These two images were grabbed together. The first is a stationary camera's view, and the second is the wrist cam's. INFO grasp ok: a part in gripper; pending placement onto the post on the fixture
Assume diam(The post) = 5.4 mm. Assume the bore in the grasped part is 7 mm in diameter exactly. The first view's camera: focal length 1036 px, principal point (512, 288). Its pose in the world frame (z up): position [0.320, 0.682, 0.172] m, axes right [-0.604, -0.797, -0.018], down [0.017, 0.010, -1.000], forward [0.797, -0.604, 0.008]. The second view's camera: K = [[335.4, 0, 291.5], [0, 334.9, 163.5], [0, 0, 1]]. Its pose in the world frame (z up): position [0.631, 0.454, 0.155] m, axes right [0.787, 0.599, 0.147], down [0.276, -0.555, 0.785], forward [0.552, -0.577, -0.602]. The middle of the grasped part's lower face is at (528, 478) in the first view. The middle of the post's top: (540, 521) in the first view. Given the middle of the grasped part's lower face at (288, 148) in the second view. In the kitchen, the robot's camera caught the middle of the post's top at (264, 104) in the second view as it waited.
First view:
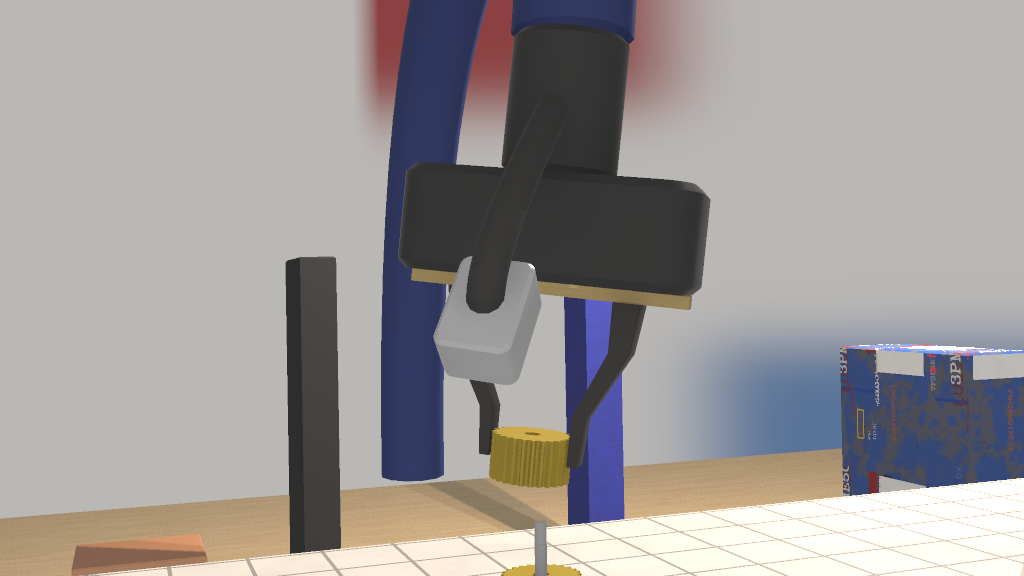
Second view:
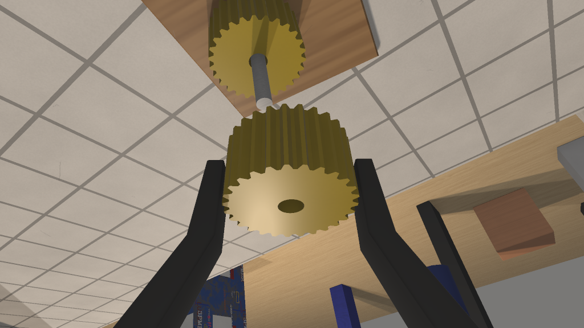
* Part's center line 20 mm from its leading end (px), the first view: (532, 433)
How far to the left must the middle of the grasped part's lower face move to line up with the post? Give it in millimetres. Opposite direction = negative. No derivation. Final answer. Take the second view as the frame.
5
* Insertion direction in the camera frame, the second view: [-0.15, -0.78, 0.60]
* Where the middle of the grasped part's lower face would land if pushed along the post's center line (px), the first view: (529, 520)
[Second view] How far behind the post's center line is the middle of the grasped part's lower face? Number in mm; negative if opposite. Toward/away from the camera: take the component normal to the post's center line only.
2
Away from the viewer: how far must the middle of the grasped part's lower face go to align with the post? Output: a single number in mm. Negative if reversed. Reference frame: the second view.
-2
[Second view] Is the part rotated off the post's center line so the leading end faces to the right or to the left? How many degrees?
Right, 6 degrees
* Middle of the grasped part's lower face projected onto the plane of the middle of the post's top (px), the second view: (280, 106)
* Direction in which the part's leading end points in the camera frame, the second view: [-0.04, -0.78, 0.62]
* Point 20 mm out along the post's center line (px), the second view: (271, 150)
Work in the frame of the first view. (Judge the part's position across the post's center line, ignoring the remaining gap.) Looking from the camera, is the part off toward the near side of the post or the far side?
Far side
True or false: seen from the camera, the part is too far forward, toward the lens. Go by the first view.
False
